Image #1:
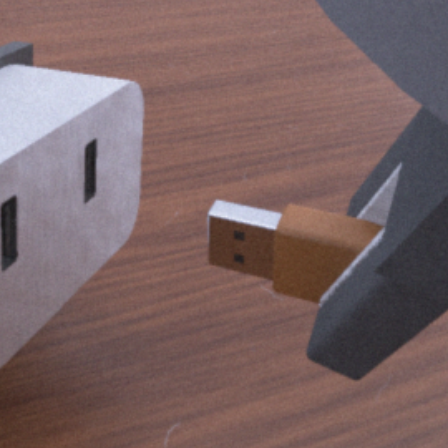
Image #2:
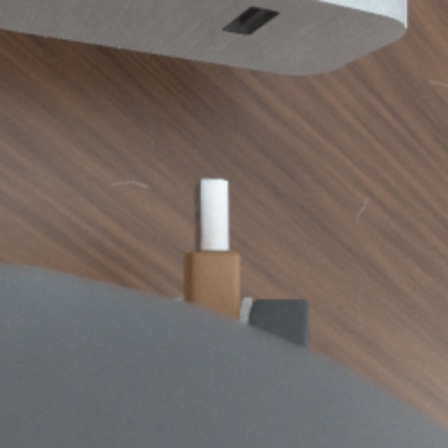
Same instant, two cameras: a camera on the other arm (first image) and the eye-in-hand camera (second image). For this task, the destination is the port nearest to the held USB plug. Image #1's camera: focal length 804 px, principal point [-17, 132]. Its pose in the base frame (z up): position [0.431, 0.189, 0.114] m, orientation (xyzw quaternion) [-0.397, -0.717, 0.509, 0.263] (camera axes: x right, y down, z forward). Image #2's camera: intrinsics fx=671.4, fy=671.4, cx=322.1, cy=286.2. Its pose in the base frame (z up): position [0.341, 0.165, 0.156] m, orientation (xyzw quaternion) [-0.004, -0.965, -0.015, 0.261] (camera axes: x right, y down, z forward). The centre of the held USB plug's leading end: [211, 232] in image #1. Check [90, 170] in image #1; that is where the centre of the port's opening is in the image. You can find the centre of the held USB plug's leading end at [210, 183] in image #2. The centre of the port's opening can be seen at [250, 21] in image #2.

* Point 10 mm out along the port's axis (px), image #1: [136, 180]
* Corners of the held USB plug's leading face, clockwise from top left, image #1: [215, 198], [215, 249], [207, 264], [207, 213]
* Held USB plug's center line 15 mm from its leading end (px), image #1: [297, 252]
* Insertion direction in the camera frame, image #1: [-0.84, -0.17, 0.52]
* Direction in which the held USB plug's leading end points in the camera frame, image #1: [-0.84, -0.17, 0.52]
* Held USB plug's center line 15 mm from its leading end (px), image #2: [210, 269]
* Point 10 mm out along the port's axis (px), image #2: [250, 80]
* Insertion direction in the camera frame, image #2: [0.00, -1.00, -0.03]
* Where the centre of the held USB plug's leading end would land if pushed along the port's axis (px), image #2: [209, 23]
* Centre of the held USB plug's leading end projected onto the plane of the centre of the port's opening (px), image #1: [77, 200]
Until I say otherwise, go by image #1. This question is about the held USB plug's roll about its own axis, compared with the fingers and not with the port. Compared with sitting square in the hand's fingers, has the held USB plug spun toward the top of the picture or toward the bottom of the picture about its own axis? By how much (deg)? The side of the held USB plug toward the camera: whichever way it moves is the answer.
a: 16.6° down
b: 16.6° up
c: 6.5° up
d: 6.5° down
b
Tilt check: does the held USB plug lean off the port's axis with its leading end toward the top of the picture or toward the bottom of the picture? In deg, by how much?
0.0°
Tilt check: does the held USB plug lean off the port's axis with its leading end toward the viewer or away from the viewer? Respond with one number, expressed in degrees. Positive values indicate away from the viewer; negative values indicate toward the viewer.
0.0
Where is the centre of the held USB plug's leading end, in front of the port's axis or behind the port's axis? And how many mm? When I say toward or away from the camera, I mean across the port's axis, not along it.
In front, 3 mm
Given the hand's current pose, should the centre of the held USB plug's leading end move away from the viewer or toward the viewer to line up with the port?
Away
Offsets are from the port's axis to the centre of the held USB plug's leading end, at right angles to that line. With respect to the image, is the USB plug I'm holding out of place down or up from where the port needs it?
down
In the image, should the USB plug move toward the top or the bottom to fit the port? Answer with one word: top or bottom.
top
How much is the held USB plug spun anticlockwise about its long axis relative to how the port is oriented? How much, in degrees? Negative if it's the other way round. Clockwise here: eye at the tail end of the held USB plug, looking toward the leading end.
+13.7
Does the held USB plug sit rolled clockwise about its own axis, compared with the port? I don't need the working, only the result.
No
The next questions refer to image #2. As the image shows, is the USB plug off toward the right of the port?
No
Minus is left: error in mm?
-7 mm
